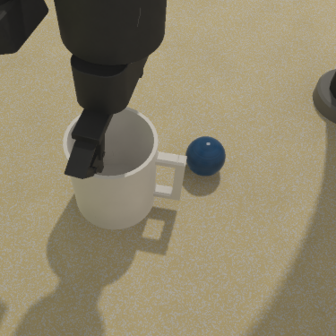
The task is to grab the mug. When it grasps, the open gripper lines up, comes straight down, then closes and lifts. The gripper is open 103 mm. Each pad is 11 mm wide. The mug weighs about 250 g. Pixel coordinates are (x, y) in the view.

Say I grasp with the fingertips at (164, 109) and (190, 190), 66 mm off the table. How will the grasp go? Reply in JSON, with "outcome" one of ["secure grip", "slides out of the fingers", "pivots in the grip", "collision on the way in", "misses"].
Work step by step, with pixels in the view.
Way in: clear.
The fingers overlap it by 18 mm from their tips.
Width at the pads: 12 mm
Once gripped, the pads press on it head-on.
Weight: about 250 g
Center of mass: (119, 174), 62 mm horizontally from the middle of where it's gripped
The pads can hold that.
Answer: {"outcome": "secure grip"}
